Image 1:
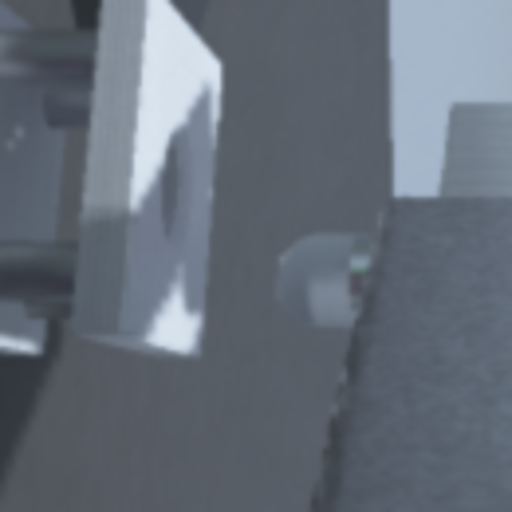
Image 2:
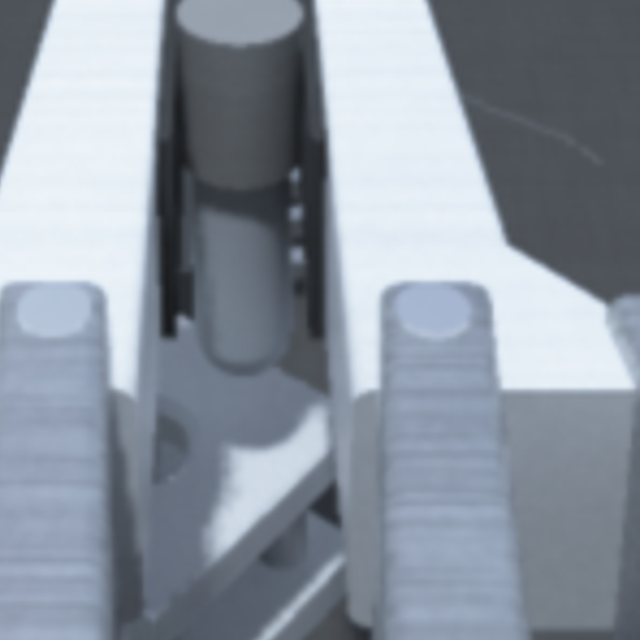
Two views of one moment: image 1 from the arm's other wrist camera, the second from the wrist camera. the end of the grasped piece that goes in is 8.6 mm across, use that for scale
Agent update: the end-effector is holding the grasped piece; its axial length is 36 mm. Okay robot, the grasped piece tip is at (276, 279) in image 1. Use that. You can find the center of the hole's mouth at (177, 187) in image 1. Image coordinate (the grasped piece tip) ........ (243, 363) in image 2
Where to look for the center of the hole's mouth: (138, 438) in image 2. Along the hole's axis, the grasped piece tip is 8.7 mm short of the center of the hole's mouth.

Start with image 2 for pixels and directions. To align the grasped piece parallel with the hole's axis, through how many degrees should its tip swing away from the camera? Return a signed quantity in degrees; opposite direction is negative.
0

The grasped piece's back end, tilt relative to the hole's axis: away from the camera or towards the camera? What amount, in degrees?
0 degrees

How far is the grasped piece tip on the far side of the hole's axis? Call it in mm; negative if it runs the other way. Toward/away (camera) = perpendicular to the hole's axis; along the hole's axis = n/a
0

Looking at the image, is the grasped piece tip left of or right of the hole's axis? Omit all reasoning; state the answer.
right

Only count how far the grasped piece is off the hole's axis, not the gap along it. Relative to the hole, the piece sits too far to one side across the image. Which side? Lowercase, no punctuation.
right
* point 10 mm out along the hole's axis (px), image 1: (285, 188)
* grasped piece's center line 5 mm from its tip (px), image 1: (329, 280)
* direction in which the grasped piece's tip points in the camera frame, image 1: [-1.00, -0.01, 0.04]
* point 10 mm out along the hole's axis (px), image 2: (135, 351)
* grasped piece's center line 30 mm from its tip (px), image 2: (240, 76)
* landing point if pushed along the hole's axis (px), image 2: (244, 439)
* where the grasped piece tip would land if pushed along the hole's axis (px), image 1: (185, 278)
